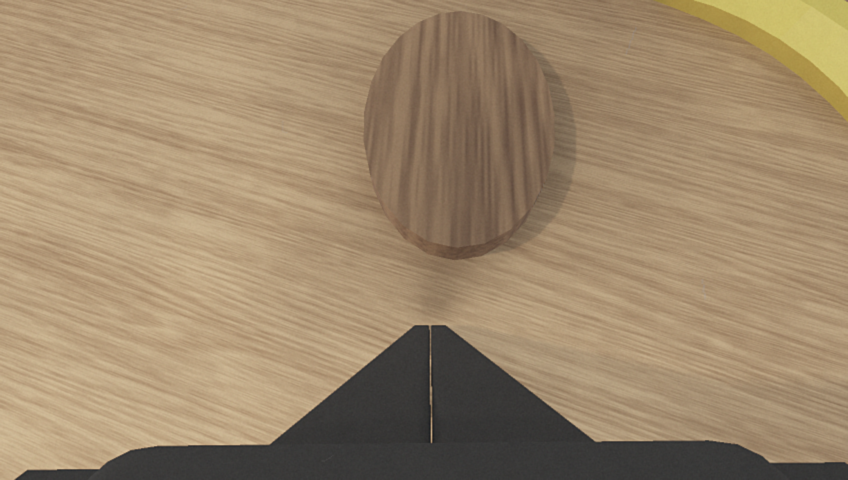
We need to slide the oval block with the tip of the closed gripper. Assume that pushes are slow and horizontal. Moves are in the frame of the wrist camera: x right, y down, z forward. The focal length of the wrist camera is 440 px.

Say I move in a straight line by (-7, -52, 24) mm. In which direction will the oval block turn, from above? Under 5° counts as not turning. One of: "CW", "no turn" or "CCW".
CW
